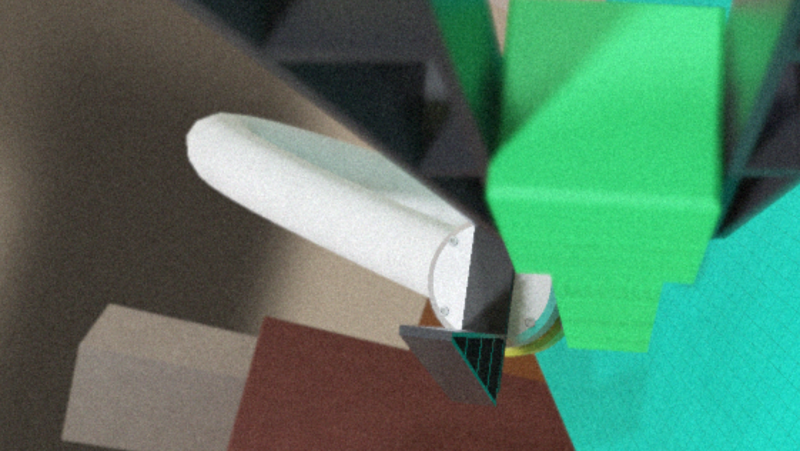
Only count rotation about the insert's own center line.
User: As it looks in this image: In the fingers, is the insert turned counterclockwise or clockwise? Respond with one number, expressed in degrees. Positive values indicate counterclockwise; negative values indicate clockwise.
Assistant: -4
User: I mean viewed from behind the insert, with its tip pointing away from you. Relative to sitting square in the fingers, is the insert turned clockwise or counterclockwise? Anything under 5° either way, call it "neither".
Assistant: neither
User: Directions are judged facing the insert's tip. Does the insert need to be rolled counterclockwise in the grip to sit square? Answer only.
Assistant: No
